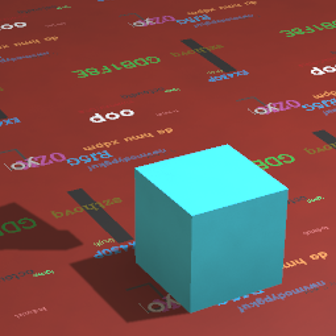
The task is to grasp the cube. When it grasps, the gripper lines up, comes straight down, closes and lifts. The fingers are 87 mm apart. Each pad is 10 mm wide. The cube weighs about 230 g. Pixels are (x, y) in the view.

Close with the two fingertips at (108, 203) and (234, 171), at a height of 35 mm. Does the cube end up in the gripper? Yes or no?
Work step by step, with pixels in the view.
Way in: clear.
Between the pads: nothing. They close 9 mm to the side of it.
Answer: No
